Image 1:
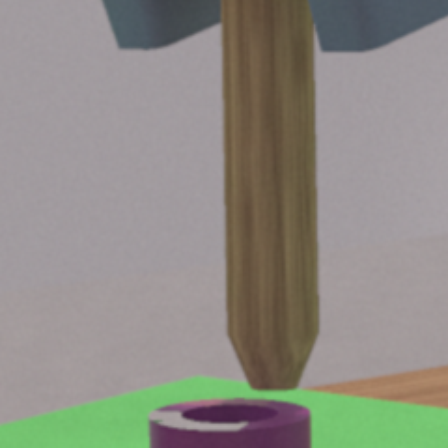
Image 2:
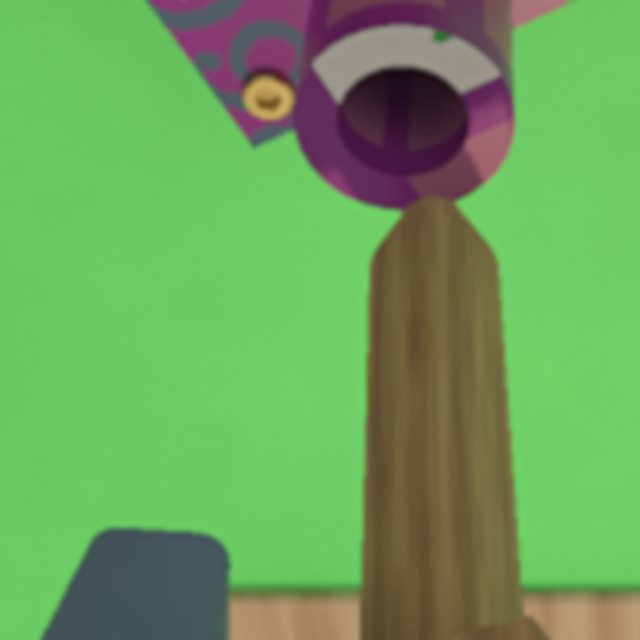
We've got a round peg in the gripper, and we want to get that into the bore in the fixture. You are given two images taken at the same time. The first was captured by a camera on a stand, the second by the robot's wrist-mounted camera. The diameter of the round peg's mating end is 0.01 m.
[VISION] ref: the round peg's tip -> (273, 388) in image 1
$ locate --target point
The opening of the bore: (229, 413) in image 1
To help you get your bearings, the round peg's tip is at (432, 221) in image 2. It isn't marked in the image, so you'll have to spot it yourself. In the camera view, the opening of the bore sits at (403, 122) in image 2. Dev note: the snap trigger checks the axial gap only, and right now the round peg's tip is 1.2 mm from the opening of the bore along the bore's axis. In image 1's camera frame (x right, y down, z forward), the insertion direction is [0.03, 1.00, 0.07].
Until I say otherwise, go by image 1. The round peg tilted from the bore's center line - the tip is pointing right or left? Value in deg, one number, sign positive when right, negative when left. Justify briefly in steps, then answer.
Tip at (273, 388)
30 mm back along its center line: (269, 110)
If it were straight, that would be at (266, 111)
The difference has a component of 3.1 px right
At about 9.31 px/mm, that's 3.1 / 9.31 = 0.3 mm
Its rear end leans asin(0.3 / 30) = 1° that way, so its tip points left
Answer: -1
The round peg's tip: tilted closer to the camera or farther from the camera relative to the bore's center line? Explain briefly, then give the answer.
If it were straight, the round peg would be seen about 79° from end-on
It's seen about 83° from end-on
Its rear end leans 83 - 79 = 4° farther from the camera, so its tip points closer to the camera
Answer: closer
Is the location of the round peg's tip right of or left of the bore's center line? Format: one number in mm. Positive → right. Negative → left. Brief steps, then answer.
Tip at (273, 388), bore at (229, 413)
Gap along the axis ≈ 1.2 mm
Pushed straight in, it lands at (274, 398)
Its miss has a component of 45.1 px right
Scale that way ≈ 9.37 px/mm
Offset = 45.1 / 9.37 = 4.8 mm
Answer: +4.8
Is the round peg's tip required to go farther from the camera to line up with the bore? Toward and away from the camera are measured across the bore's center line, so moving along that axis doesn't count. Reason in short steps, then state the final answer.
Image 1: tip at (273, 388), bore at (229, 413)
Image 2: tip at (432, 221), bore at (403, 122)
Let g be the gap along the axis, d the offset away from image 1's camera, and s the offset to the right in image 1
s ≈ 4.8 mm
In image 1 it looks 2.6 mm out along the axis: 0.98 g + 0.2 d = 2.6
In image 2 it looks 2.9 mm across the axis (right is positive): 0.78 d - 0.63 s = 2.9
Solving: g = 1.1 mm, d = 7.6 mm
Answer: no
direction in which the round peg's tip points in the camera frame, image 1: [0.02, 1.00, 0.01]
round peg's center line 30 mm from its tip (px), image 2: (439, 515)
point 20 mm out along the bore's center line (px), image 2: (391, 284)
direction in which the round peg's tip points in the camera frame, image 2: [0.09, -0.59, 0.80]
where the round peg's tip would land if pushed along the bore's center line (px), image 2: (433, 213)
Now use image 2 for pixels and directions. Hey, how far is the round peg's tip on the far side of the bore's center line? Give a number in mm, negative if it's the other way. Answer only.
+8.5
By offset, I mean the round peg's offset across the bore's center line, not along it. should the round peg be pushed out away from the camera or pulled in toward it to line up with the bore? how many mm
pulled in toward the camera, 8.5 mm
